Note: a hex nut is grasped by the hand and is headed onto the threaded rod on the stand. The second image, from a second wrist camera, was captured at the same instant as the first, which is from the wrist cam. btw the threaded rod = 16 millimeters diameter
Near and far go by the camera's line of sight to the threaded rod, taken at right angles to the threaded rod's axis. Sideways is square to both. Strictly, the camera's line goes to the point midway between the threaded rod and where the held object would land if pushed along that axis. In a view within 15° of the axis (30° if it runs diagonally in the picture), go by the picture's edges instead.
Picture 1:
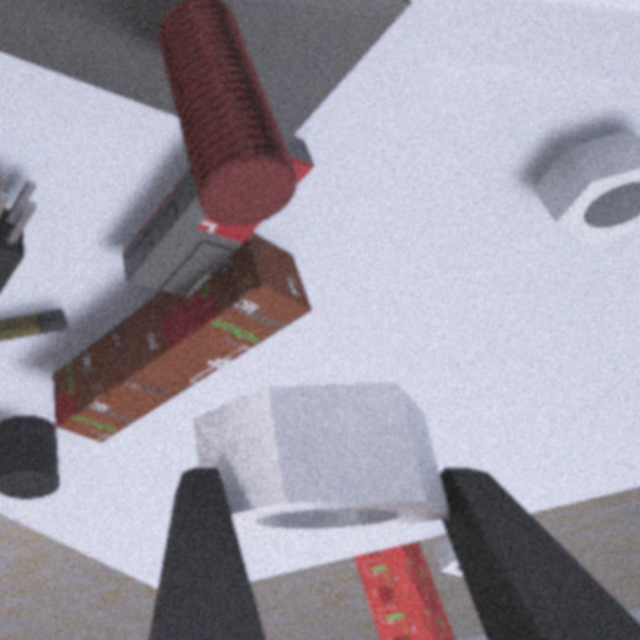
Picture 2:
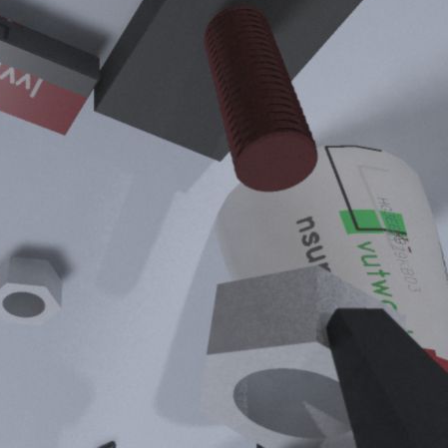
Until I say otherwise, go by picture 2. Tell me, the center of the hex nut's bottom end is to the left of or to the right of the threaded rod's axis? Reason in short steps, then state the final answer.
Leading end at (298, 328), threaded rod at (276, 165)
Gap along the axis ≈ 38.3 mm
Pushed straight on, it lands at (254, 165)
Its miss has a component of 21.6 px to the left
Scale that way ≈ 5.45 px/mm
Offset = 21.6 / 5.45 = 4.0 mm
Final answer: left

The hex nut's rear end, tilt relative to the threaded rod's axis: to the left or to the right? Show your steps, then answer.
Leading end at (298, 328)
10 mm back along its center line: (296, 383)
If it were straight, that would be at (314, 386)
The difference has a component of 16.2 px to the left
At about 7.4 px/mm, that's 16.2 / 7.4 = 2.2 mm
Its rear end leans asin(2.2 / 10) = 13° that way, so its leading end points to the right
Final answer: left

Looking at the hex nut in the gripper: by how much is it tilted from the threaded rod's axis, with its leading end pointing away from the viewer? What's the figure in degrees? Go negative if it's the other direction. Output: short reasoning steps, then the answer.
If it were straight, the hex nut would be seen about 57° from end-on
It's seen about 51° from end-on
Its rear end leans 57 - 51 = 6° toward the viewer, so its leading end points away from the viewer
Final answer: 6
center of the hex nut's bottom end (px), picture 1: (306, 413)
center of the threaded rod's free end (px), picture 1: (248, 194)
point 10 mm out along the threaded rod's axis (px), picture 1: (263, 239)
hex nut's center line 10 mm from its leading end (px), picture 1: (319, 490)
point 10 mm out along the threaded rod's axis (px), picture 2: (287, 200)
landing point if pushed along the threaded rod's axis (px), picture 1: (244, 213)

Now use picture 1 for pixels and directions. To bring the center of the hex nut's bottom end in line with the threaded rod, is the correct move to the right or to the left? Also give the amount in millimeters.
right, 1.6 mm

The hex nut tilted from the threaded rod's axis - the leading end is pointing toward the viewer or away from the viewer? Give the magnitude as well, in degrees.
toward, 13 degrees

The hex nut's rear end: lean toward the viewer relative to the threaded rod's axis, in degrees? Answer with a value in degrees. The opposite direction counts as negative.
-13
